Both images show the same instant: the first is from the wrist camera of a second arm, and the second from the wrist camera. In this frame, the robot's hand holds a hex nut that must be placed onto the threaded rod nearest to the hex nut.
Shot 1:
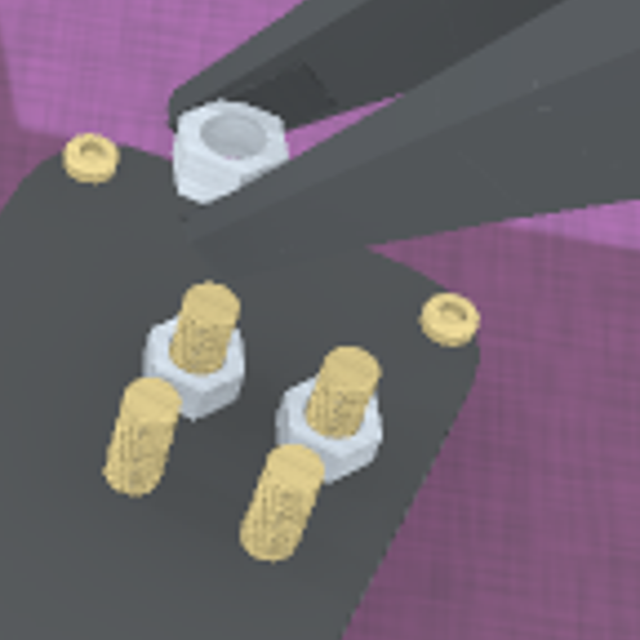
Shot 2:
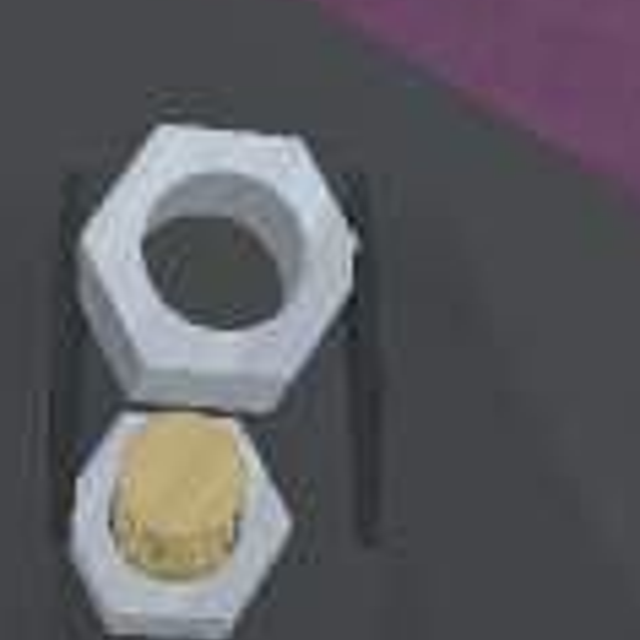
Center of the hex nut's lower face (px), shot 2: [204, 289]
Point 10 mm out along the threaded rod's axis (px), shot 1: [231, 240]
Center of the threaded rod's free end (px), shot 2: [182, 473]
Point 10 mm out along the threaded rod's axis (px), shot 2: [191, 414]
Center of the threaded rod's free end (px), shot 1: [212, 303]
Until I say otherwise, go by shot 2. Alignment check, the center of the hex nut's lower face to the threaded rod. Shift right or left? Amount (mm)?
Left, 0.1 mm
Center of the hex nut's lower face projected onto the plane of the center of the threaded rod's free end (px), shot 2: [185, 418]
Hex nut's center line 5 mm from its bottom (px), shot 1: [233, 136]
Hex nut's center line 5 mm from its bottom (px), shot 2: [224, 250]
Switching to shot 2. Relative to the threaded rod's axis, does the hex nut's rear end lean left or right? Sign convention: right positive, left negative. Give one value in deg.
6
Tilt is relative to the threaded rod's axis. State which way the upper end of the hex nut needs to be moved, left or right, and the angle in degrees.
Left, 6 degrees
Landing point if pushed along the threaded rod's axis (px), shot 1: [187, 303]
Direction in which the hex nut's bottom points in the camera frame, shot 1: [-0.05, 0.59, 0.81]
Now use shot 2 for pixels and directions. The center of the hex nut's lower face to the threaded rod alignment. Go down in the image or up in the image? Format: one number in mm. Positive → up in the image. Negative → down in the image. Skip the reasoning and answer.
-2.5
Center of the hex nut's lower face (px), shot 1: [224, 177]
